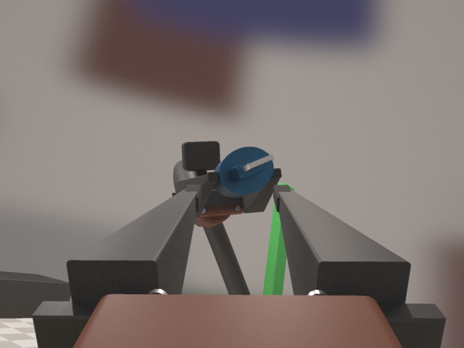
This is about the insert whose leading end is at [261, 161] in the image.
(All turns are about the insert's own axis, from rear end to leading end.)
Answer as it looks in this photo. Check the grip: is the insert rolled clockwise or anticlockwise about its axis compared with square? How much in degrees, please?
19° anticlockwise

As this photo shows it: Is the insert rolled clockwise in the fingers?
no

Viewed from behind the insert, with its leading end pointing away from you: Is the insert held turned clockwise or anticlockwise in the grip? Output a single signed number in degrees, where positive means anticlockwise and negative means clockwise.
-19
